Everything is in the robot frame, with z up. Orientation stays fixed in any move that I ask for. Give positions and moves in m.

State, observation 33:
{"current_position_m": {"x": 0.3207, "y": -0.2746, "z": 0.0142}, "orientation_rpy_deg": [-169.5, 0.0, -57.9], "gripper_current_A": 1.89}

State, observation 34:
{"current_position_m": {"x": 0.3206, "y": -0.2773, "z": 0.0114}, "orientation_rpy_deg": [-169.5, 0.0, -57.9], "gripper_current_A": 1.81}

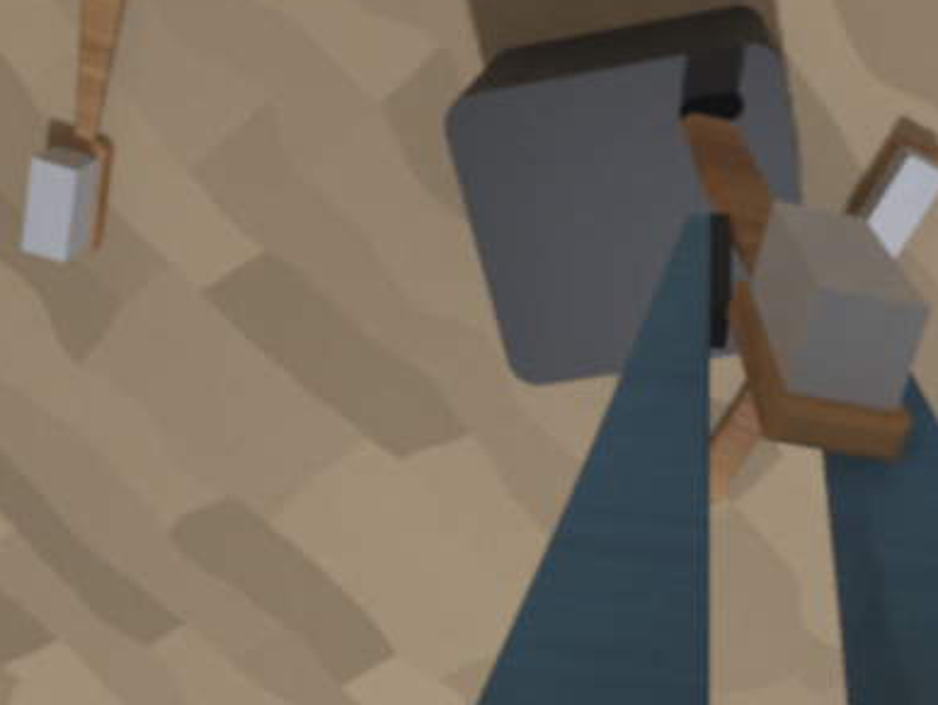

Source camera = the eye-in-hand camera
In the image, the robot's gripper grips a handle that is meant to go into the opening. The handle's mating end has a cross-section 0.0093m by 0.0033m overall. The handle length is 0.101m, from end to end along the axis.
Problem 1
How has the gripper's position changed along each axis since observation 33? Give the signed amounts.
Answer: {"x": -0.0001, "y": -0.0027, "z": -0.0028}
